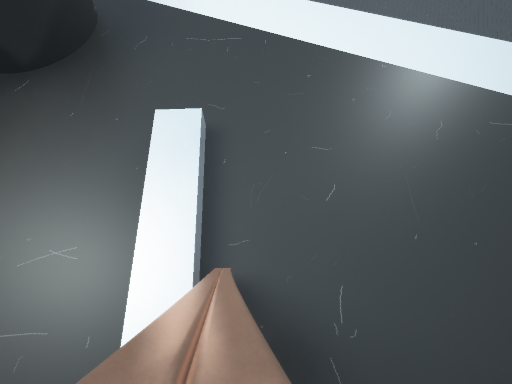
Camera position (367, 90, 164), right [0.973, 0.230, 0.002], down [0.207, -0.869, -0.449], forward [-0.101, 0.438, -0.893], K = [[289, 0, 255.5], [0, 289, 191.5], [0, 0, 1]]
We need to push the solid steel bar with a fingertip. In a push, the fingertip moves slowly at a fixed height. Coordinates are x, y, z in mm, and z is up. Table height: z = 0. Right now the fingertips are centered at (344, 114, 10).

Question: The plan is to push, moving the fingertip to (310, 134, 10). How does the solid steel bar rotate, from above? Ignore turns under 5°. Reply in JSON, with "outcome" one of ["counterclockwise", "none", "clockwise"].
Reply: {"outcome": "clockwise"}
